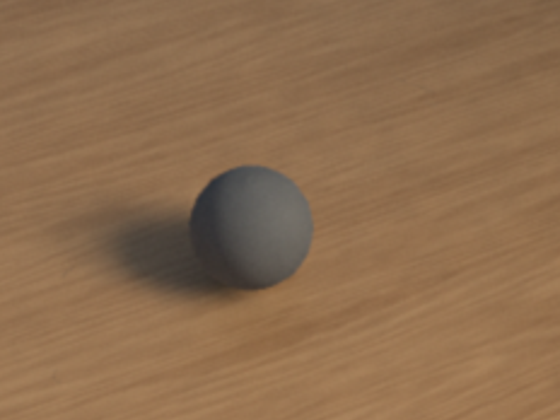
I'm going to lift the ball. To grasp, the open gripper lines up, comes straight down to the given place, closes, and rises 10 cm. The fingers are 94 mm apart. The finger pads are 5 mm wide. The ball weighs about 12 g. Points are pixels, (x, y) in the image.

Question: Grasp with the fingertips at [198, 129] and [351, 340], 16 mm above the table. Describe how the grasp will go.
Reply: It's held firmly, and lifts cleanly.
